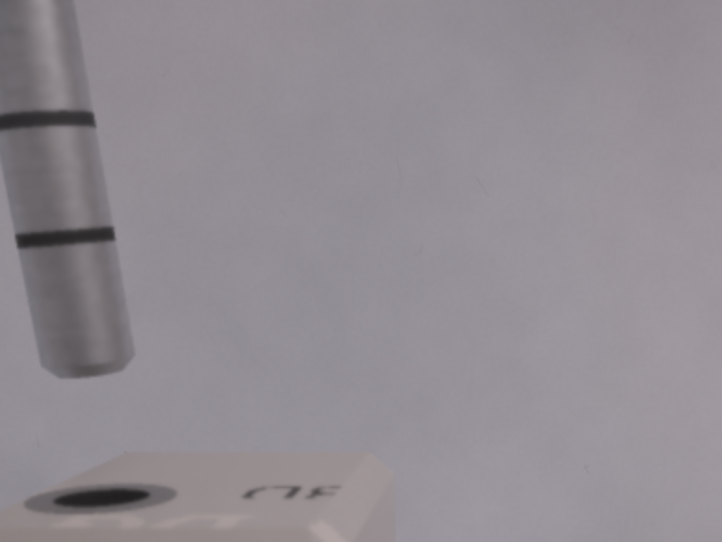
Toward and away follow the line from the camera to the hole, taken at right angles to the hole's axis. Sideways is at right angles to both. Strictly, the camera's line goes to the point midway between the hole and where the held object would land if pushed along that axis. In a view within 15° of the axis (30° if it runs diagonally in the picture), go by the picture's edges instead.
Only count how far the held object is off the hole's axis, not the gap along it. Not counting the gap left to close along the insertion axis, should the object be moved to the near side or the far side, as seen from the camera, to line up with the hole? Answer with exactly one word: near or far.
far
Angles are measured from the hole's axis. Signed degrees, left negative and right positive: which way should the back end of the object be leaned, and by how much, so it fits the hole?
+5.6°
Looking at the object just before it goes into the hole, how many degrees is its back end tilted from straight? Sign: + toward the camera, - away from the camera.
+2.1°
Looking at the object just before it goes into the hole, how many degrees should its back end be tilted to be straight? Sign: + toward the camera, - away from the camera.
-2.1°
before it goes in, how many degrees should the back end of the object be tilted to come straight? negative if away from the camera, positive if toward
-2.1°
